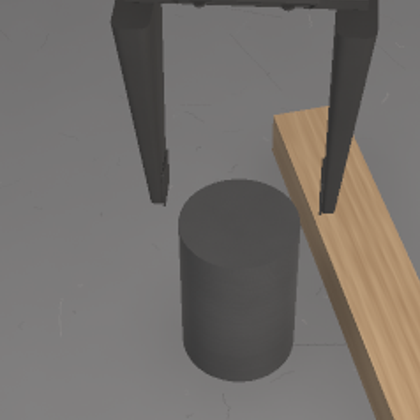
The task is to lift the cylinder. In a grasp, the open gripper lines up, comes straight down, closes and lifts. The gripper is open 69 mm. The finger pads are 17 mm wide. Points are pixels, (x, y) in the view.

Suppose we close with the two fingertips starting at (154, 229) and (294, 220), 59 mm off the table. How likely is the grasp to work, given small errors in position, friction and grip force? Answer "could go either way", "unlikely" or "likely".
could go either way
